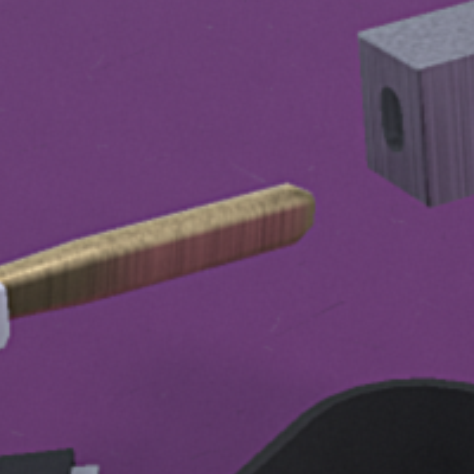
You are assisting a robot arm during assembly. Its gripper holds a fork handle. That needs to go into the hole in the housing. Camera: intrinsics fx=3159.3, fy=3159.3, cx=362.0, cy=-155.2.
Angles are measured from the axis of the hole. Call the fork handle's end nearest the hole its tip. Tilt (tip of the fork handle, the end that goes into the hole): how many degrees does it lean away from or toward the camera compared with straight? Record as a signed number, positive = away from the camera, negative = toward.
11.9°

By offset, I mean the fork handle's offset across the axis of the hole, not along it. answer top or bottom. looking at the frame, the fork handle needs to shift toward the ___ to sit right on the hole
top

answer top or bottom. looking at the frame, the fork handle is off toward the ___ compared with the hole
bottom

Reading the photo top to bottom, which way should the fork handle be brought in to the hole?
Toward the top
